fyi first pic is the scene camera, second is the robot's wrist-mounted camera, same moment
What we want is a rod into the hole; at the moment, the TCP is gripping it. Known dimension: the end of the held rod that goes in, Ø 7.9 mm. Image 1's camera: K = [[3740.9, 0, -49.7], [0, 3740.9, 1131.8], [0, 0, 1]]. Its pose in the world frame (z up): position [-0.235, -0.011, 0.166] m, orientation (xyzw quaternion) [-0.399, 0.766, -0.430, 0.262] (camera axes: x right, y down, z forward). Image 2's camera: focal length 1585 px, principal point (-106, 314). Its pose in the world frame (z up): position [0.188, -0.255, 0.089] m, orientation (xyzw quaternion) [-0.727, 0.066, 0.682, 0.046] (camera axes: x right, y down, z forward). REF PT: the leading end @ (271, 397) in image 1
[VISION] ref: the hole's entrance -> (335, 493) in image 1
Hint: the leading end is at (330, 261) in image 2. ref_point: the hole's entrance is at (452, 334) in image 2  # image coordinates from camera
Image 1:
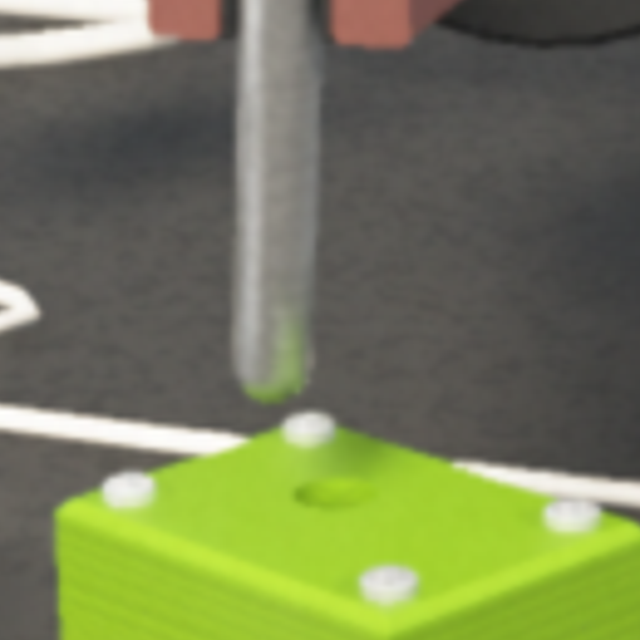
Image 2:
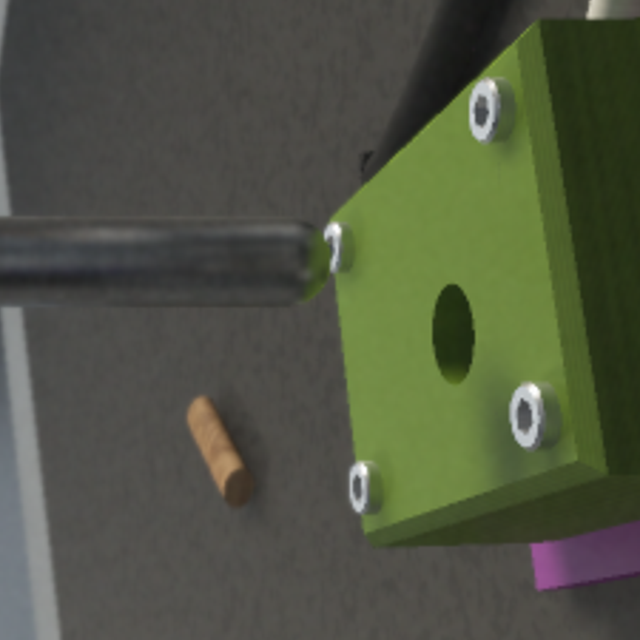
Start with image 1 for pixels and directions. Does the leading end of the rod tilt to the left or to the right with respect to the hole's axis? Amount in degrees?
left, 2 degrees
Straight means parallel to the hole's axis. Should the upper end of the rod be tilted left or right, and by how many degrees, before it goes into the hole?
Left, 2 degrees
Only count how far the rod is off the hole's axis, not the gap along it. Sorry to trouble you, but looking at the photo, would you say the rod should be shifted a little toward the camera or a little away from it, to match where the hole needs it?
away
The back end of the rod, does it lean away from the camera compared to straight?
No
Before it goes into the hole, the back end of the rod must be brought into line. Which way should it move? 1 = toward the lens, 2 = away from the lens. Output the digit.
2
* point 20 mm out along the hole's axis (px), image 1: (333, 302)
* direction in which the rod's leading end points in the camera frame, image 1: [0.03, 0.80, 0.60]
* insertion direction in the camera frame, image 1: [0.06, 0.87, 0.49]
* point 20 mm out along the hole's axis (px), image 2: (228, 340)
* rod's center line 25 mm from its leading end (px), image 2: (40, 261)
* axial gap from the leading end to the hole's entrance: 11.2 mm
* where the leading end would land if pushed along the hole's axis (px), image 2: (456, 258)
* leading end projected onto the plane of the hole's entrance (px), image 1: (273, 502)
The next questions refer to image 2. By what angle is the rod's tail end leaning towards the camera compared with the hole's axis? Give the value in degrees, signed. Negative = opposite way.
-8
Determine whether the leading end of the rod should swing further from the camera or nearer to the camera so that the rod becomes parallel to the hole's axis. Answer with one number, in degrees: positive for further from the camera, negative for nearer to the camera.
8
